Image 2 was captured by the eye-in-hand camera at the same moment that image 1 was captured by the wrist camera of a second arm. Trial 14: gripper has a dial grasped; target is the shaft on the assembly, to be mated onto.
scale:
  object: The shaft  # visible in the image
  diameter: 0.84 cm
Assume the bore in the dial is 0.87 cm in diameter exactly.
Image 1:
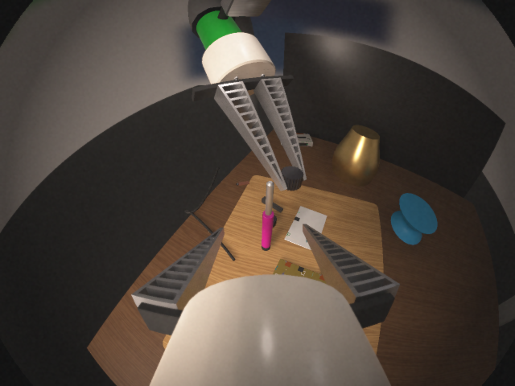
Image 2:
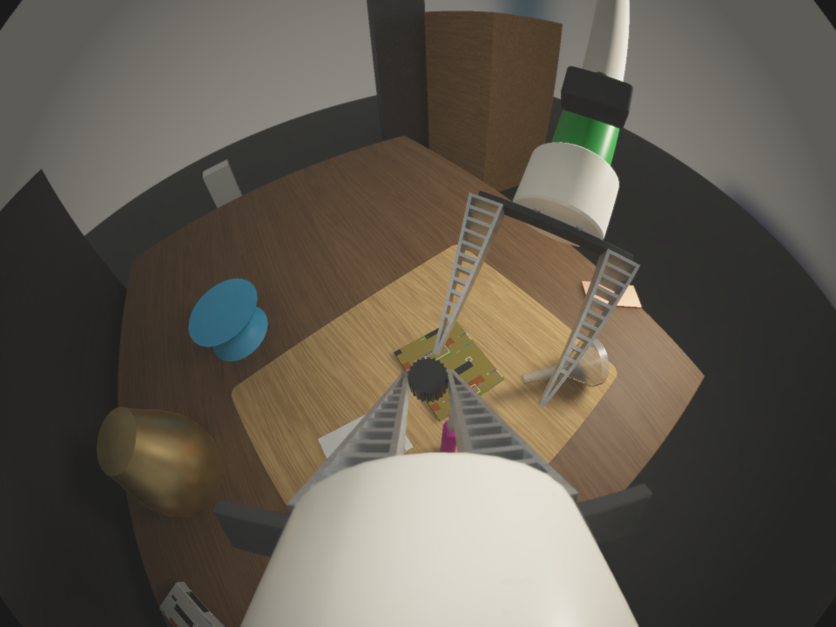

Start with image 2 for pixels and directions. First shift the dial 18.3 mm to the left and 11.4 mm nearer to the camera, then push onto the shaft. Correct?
Not yet. That move goes the wrong way. Move the dial 18.3 mm to the right and 11.4 mm nearer to the camera. Then guide it straight on.
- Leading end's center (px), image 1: (290, 183)
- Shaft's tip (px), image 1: (270, 182)
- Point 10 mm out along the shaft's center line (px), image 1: (270, 175)
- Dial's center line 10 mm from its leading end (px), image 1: (291, 176)
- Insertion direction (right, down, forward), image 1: [0.00, 0.71, 0.71]
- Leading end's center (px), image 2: (428, 384)
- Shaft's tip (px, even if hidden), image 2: (457, 404)
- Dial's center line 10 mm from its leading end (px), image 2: (428, 378)
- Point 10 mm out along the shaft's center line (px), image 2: (458, 398)
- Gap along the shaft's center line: 0.5 mm
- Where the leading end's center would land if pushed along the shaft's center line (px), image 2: (428, 385)
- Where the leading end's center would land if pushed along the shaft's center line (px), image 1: (290, 183)
